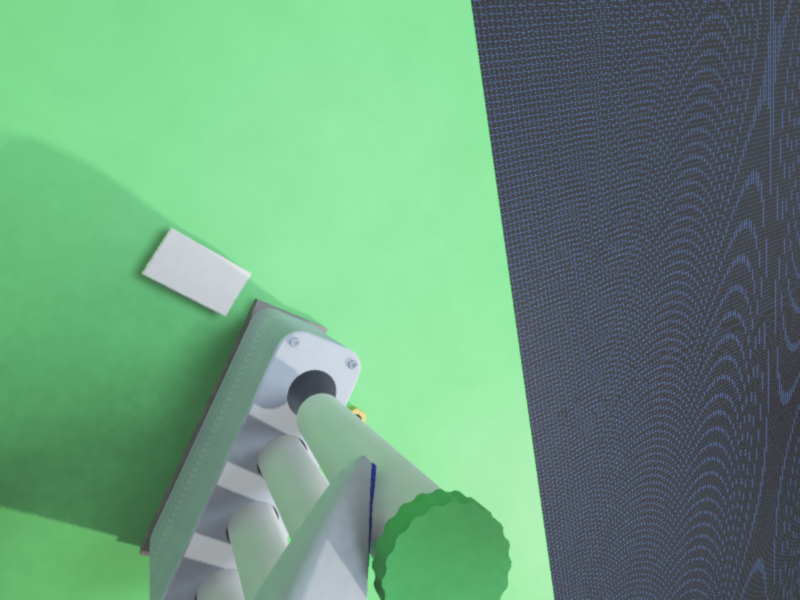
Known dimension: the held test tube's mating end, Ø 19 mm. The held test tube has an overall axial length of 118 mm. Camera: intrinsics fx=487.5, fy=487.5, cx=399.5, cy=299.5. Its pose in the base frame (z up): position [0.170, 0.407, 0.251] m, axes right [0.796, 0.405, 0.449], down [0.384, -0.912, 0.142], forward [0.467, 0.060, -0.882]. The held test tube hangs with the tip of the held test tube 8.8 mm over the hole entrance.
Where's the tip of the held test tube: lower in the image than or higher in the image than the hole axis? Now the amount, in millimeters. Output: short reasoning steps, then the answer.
Tip at (320, 417), hole at (312, 394)
Gap along the axis ≈ 8.8 mm
Pushed straight in, it lands at (313, 409)
Its miss has a component of 15.3 px toward the bottom of the picture
Scale that way ≈ 2.33 px/mm
Offset = 15.3 / 2.33 = 6.6 mm
Answer: Lower, 6.6 mm

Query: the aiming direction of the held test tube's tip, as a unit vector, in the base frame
[0.18, -0.09, -0.98]

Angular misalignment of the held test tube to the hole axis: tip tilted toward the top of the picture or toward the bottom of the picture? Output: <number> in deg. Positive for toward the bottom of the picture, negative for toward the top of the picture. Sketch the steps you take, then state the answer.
Tip at (320, 417)
50 mm back along its center line: (350, 453)
If it were straight, that would be at (370, 475)
The difference has a component of 24.3 px toward the top of the picture
At about 3.1 px/mm, that's 24.3 / 3.1 = 7.8 mm
Its back end leans asin(7.8 / 50) = 9° that way, so its tip points toward the bottom of the picture
Answer: 9

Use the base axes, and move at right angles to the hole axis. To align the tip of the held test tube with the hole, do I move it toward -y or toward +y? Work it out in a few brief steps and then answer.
Move to the right ≈ -0.4 mm, along [0.89, 0.45, 0.00]
Move toward the bottom of the picture ≈ -6.6 mm, along [0.45, -0.89, 0.00]
y: -0.4 × 0.45 + -6.6 × -0.89 = 5.7 mm
Answer: +y

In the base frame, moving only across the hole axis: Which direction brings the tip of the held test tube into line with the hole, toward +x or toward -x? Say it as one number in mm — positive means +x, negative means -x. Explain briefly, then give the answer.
Move to the right ≈ -0.4 mm, along [0.89, 0.45, 0.00]
Move toward the bottom of the picture ≈ -6.6 mm, along [0.45, -0.89, 0.00]
x: -0.4 × 0.89 + -6.6 × 0.45 = -3.3 mm
Answer: -3.3

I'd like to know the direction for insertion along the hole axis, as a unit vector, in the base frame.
[0.00, 0.00, -1.00]

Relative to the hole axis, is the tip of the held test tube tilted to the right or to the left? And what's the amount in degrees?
Right, 7°

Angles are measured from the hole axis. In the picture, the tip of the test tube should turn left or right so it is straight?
left

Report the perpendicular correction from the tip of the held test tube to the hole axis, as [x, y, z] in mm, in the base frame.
[-3.3, 5.7, 0.0]
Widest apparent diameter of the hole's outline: 52 px
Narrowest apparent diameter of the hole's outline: 46 px
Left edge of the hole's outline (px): (287, 398)
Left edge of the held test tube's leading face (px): (298, 420)
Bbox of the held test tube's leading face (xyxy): [298, 395, 341, 438]
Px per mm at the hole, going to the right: 2.4
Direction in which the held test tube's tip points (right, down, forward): [-0.34, 0.01, 0.94]
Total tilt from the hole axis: 11°
